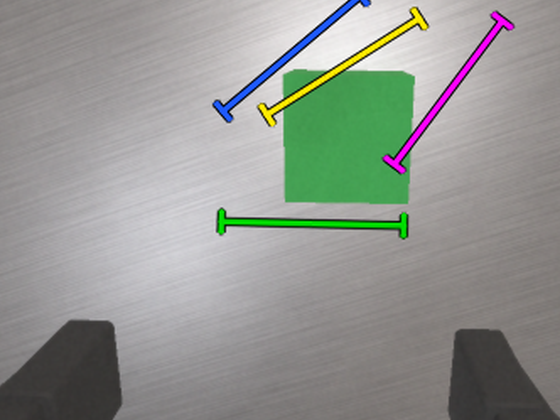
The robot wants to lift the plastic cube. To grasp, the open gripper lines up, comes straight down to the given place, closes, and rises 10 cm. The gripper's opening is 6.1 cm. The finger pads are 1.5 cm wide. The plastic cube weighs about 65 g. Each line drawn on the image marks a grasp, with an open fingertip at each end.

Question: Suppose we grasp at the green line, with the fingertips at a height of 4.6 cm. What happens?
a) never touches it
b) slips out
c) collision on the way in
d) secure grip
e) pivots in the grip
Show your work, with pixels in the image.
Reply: Open fingertips: (221, 221) and (403, 225)
Way in: clear.
Between the pads: nothing. They close 0.4 cm short of it.
Answer: a
